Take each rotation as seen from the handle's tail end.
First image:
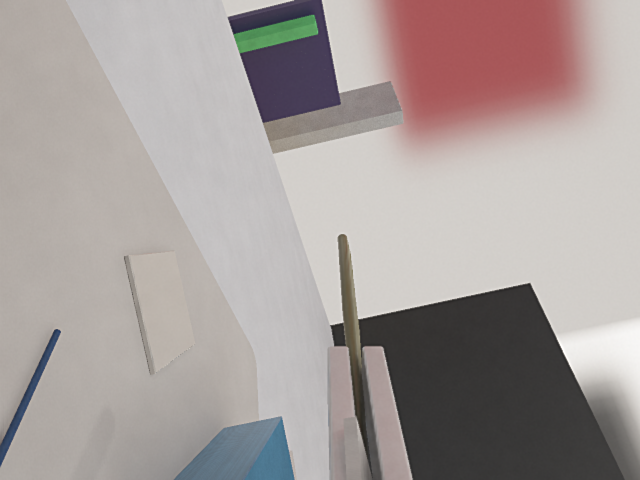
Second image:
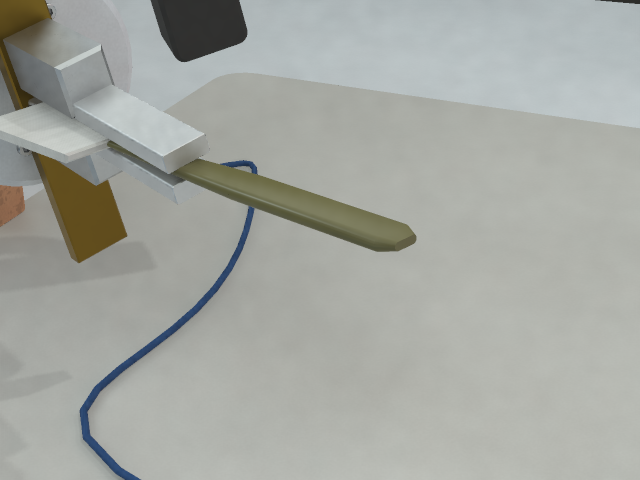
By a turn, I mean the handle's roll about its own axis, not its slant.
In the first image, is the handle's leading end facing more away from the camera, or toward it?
away
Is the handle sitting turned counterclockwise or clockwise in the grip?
counterclockwise
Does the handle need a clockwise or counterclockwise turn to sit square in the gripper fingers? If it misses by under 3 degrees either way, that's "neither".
clockwise
